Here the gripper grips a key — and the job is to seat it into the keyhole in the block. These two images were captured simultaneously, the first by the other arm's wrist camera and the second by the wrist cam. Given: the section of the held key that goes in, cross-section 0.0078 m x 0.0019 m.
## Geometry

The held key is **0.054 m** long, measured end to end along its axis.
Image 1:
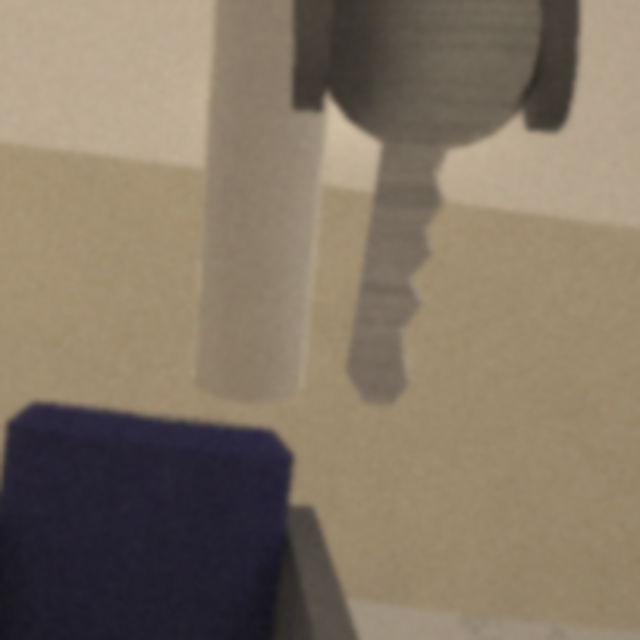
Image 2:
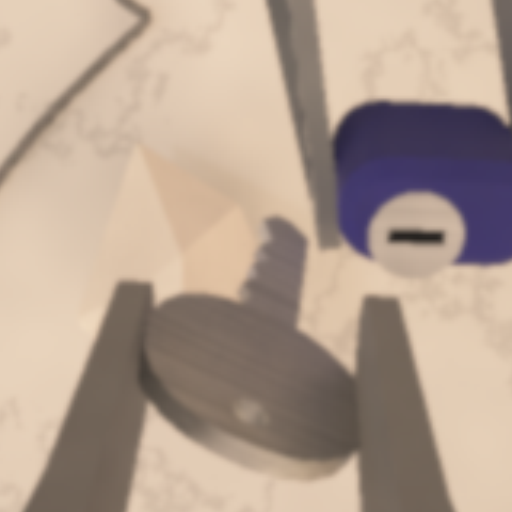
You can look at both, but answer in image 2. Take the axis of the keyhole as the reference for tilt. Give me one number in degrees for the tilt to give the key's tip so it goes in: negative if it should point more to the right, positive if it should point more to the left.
+4°
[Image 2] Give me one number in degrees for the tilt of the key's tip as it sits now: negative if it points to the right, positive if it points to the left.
-4°
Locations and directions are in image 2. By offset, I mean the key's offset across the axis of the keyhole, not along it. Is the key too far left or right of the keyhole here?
left
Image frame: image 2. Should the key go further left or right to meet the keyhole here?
right
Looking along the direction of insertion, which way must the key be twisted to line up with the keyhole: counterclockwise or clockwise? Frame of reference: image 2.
counterclockwise
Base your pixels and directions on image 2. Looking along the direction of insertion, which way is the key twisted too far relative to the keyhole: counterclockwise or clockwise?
clockwise
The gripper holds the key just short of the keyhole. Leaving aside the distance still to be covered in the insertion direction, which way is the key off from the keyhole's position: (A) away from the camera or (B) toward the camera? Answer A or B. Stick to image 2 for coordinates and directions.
B
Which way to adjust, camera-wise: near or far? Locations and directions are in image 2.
Far.
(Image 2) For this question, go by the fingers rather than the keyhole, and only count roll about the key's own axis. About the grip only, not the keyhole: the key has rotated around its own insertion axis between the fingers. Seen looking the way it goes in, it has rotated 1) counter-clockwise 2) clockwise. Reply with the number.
2
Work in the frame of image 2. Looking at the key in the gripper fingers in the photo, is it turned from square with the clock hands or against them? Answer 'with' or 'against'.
with
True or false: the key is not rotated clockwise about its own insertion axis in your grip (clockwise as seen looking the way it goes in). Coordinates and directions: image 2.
False
